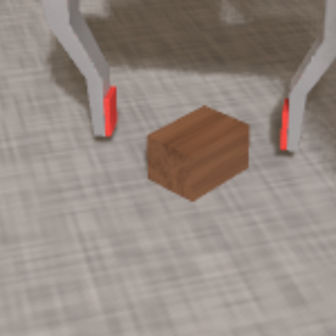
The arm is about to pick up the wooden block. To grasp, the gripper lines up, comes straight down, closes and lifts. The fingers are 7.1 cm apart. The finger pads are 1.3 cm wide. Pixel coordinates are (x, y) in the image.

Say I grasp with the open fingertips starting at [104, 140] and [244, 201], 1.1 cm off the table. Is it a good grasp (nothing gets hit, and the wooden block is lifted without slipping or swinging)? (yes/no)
yes
